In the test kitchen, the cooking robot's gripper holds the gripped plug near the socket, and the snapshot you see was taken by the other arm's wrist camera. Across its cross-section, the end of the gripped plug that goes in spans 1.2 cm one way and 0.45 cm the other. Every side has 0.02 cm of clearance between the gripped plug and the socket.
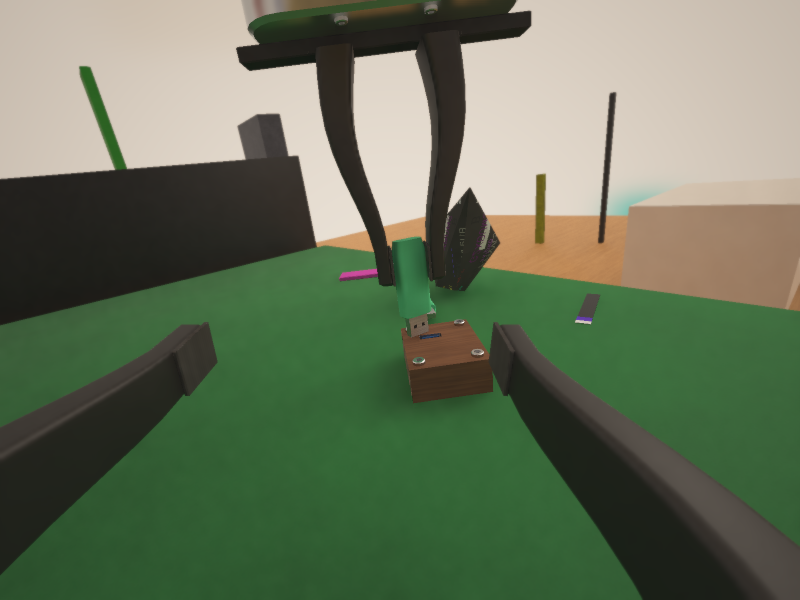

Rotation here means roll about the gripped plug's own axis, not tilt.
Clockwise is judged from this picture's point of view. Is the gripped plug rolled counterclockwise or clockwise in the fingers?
Counterclockwise
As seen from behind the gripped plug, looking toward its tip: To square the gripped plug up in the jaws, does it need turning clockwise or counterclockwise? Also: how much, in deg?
Clockwise, 28°
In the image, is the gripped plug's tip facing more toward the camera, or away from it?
Away
